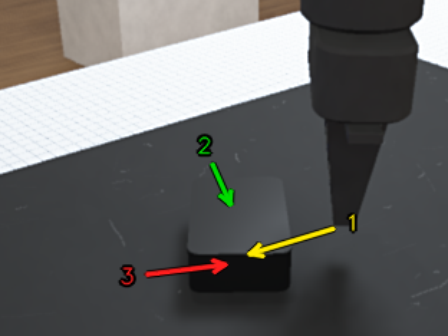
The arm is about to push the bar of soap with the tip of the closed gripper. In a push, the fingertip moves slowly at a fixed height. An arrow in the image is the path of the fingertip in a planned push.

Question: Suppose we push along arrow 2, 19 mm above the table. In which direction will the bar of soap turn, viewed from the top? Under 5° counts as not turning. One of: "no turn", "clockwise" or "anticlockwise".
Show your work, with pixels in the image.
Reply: The push goes from [212, 164] to [230, 203].
In the image, it goes mostly down.
The center of mass is at [238, 230]. Projected to the push's height, it's at [238, 223].
The push's line passes through the center of mass.
Pushing down, through the center of mass, slides it with almost no turn.
Answer: no turn
